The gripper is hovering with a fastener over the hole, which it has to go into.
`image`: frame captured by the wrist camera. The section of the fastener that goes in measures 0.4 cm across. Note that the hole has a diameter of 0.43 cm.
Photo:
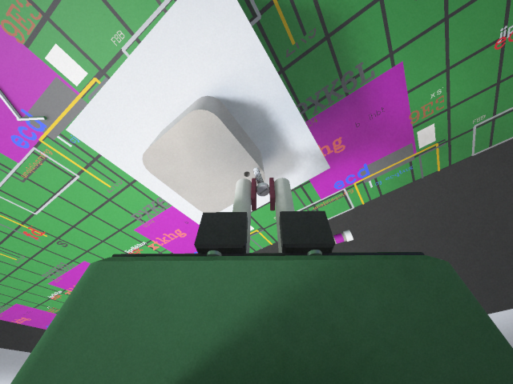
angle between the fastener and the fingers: 13.6°
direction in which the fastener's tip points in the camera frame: [-0.16, -0.55, 0.82]
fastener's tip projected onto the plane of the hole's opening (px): (255,167)
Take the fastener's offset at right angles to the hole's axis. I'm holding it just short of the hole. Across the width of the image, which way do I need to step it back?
To the left.
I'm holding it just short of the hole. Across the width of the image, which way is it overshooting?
To the right.
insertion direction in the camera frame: [-0.06, -0.63, 0.77]
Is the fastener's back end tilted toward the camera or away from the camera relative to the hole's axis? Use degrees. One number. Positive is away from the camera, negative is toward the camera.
-5.2
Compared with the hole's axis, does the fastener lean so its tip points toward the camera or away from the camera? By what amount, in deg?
5.2° away
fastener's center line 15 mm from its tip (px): (260,181)
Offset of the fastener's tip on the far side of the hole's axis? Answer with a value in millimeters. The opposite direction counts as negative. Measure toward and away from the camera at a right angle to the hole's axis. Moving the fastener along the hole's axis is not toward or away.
-5.0
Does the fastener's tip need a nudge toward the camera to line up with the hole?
no
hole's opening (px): (247,174)
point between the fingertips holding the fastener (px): (262,184)
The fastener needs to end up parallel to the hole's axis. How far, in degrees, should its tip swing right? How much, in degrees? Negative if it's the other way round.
6.1
